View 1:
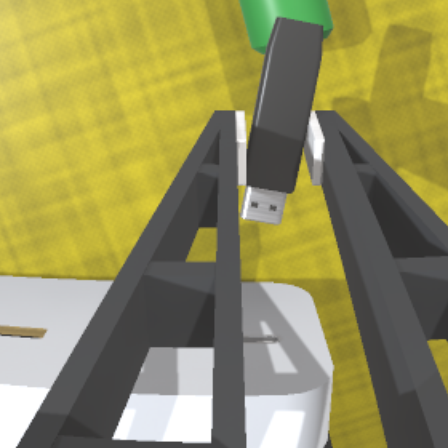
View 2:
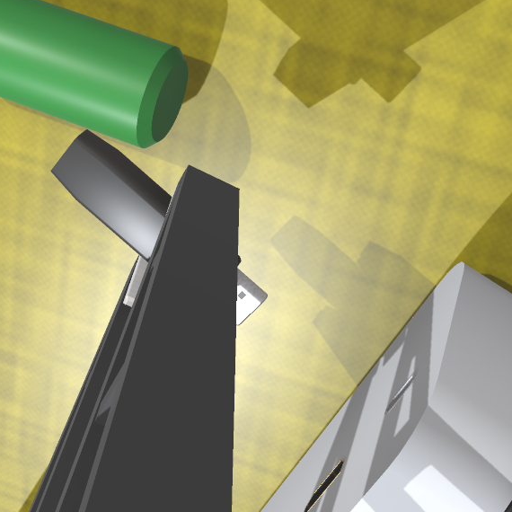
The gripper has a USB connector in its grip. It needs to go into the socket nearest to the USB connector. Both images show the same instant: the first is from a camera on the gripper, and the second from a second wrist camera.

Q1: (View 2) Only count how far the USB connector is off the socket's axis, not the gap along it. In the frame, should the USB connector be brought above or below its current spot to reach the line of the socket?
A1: Above

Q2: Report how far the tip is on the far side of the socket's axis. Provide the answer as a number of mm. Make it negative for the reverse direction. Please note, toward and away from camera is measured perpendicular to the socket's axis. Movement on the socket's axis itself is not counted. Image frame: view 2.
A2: -2.2

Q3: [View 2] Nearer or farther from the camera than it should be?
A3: nearer

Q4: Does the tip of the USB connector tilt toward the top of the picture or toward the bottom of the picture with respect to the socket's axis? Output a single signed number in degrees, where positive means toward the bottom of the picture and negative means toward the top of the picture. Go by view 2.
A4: +8

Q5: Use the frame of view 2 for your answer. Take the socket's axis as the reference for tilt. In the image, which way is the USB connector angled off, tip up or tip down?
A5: Tip down

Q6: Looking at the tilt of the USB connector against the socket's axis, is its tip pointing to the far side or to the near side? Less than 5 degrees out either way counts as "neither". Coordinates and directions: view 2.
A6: far side

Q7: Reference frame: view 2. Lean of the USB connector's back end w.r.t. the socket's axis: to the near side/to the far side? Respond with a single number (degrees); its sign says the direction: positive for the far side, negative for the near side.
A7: -7
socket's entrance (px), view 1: (257, 339)
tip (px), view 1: (260, 220)
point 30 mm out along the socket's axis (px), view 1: (260, 207)
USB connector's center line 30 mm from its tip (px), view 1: (290, 70)
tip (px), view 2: (253, 311)
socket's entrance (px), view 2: (400, 393)
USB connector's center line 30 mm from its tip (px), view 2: (114, 189)
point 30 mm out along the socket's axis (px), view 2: (249, 295)
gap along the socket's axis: 28.1 mm
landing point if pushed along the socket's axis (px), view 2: (397, 403)
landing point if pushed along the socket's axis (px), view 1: (258, 345)
